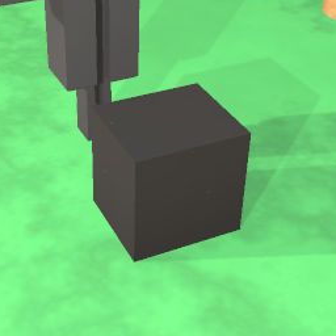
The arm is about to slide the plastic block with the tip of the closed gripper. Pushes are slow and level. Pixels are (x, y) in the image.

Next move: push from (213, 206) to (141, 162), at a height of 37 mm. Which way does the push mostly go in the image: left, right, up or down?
left

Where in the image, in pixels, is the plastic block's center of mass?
(166, 169)

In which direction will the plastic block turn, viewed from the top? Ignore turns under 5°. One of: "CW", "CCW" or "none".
CW
